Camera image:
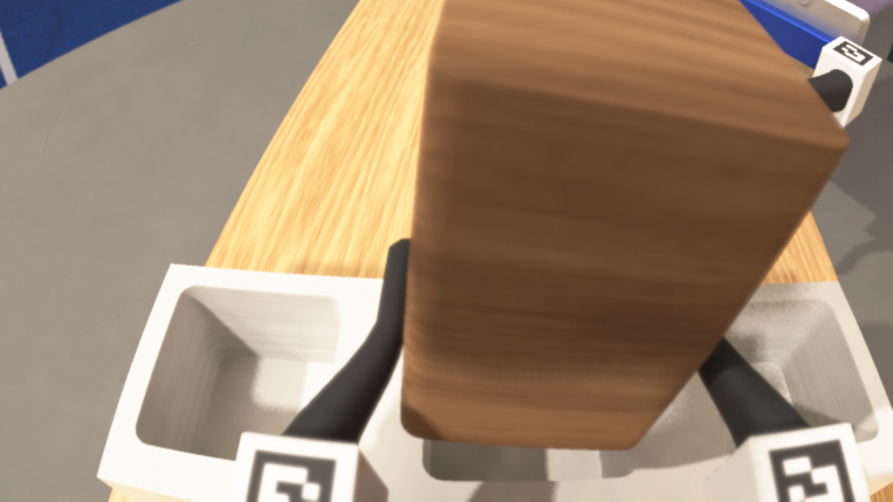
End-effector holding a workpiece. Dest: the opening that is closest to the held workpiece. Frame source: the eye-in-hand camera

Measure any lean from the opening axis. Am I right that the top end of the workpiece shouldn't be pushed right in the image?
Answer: Yes
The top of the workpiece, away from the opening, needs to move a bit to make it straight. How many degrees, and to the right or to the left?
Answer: 5° to the left
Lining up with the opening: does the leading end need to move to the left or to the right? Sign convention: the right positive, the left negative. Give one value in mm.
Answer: 3
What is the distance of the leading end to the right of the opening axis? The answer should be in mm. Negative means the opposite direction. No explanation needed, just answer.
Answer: -3
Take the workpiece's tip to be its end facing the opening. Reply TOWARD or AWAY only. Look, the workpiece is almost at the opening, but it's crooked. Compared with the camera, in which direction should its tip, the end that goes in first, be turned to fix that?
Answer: AWAY
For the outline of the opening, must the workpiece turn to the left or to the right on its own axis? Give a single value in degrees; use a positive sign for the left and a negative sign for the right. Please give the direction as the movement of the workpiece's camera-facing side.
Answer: -2
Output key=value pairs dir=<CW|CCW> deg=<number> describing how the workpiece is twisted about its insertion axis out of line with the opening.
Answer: dir=CW deg=2
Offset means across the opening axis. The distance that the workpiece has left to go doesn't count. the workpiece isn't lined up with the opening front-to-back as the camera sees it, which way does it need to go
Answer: back, away from the camera
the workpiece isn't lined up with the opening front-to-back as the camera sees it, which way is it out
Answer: forward, toward the camera
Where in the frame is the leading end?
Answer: [522, 345]
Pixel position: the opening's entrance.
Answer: [528, 385]
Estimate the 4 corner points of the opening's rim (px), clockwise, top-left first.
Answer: [430, 301], [612, 304], [641, 475], [421, 480]
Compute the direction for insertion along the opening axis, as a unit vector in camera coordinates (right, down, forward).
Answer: [-0.09, 0.73, 0.67]
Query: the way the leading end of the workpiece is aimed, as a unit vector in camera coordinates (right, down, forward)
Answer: [-0.19, 0.75, 0.63]
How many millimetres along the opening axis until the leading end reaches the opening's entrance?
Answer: 18 mm
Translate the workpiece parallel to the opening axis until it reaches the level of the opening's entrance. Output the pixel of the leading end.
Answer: [514, 385]
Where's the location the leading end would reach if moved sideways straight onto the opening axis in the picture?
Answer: [537, 346]
